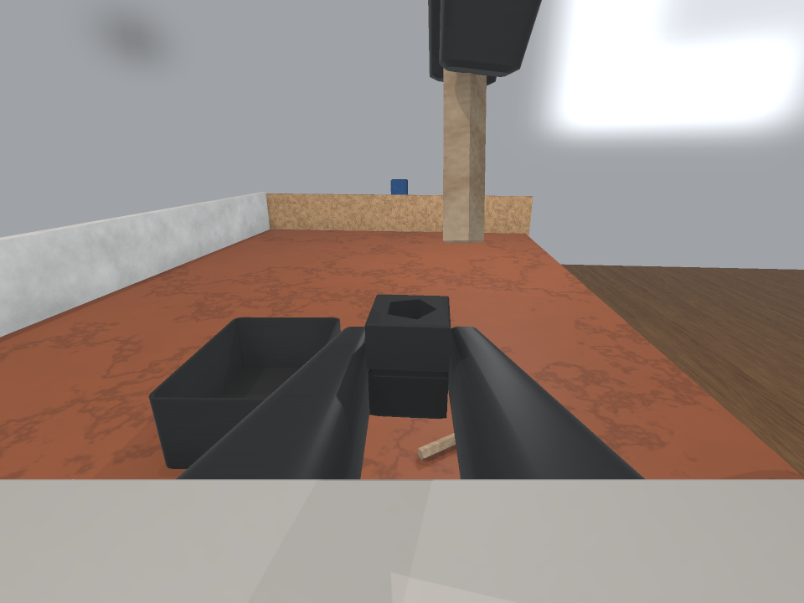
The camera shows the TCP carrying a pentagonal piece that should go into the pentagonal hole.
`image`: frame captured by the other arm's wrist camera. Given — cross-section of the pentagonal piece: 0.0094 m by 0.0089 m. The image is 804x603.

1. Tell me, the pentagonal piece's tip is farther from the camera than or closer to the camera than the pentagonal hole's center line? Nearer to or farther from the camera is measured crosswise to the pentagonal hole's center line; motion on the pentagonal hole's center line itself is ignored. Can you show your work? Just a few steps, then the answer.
Tip at (461, 242), pentagonal hole at (410, 308)
Gap along the axis ≈ 12.5 mm
Pushed straight in, it lands at (458, 294)
Its miss has a component of 15.2 px farther from the camera
Scale that way ≈ 1.68 px/mm
Offset = 15.2 / 1.68 = 9.0 mm
So: Farther
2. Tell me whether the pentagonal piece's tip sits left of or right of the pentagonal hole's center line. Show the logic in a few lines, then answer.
Tip at (461, 242), pentagonal hole at (410, 308)
Gap along the axis ≈ 12.5 mm
Pushed straight in, it lands at (458, 294)
Its miss has a component of 48.2 px right
Scale that way ≈ 4.41 px/mm
Offset = 48.2 / 4.41 = 10.9 mm
So: Right
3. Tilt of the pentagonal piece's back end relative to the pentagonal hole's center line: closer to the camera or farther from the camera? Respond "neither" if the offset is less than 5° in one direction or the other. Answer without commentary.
Farther
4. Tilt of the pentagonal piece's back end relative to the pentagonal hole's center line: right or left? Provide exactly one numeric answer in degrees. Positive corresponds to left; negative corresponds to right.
2
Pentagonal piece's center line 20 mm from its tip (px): (462, 149)
